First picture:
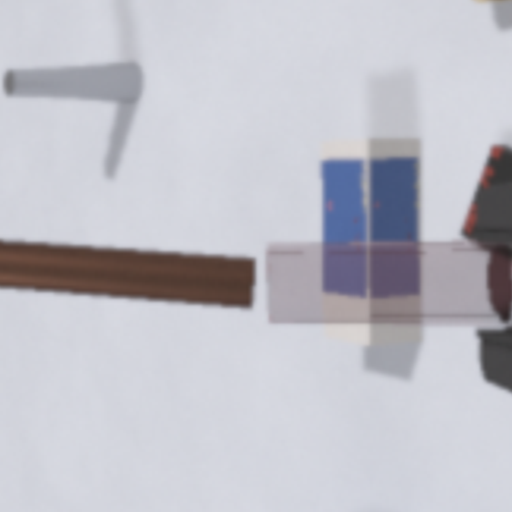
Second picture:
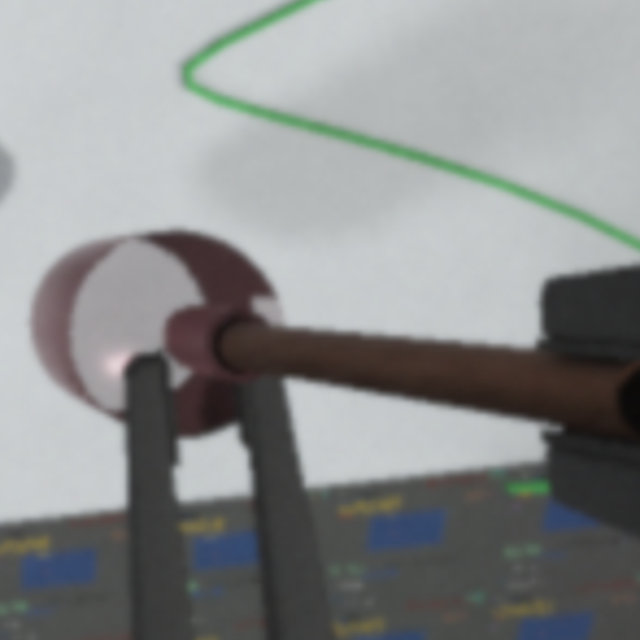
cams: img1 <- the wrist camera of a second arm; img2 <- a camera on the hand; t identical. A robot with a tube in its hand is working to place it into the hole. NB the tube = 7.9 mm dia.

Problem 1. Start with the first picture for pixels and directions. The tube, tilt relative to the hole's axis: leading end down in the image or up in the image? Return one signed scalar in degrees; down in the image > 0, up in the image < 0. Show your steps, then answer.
Leading end at (253, 283)
30 mm back along its center line: (52, 267)
If it were straight, that would be at (52, 284)
The difference has a component of 16.5 px up in the image
At about 6.3 px/mm, that's 16.5 / 6.3 = 2.6 mm
Its rear end leans asin(2.6 / 30) = 5° that way, so its leading end points down in the image
=> 5
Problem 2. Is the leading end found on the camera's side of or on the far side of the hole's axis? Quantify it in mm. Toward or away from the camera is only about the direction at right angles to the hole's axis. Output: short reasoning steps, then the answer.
The first picture: leading end at (253, 283), hole at (268, 283)
The second picture: leading end at (245, 346), hole at (241, 345)
Let g be the gap along the axis, d the offset away from the first picture's camera, and s the offset downward in the first picture
s ≈ 0.0 mm
In the first picture it looks 2.0 mm out along the axis: 1.0 g + 0.05 d = 2.0
In the second picture it looks 0.0 mm across the axis (down is positive): -0.91 d + 0.41 s = 0.0
Solving: g = 2.0 mm, d = 0.0 mm
=> 0.0 mm
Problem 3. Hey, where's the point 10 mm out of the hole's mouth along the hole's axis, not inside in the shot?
(198, 283)
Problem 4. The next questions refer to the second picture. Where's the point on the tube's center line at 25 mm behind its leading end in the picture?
(308, 354)
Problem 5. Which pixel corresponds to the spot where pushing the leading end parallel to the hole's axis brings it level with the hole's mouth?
(241, 345)
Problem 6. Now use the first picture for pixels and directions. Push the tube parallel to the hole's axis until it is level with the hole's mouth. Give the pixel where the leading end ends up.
(268, 283)
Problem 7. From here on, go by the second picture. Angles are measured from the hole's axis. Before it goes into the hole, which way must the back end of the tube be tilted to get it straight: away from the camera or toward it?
The back end must be tilted 5° toward the camera.
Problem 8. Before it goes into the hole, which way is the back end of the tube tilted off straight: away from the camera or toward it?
The back end is tilted 5° away from the camera.
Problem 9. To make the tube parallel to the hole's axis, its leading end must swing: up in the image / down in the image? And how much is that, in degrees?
1° up
